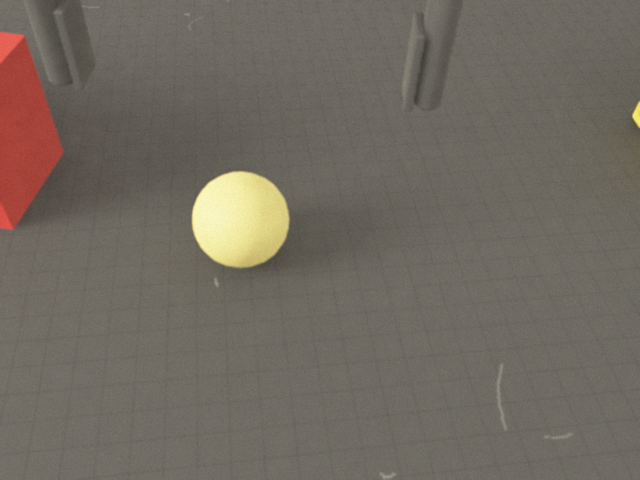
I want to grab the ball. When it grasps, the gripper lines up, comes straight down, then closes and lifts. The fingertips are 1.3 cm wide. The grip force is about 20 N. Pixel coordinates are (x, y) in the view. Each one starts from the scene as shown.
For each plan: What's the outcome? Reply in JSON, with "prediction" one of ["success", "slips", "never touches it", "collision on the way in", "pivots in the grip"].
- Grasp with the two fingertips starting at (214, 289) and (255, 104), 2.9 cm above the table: {"prediction": "slips"}
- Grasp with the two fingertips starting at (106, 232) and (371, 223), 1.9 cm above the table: {"prediction": "success"}
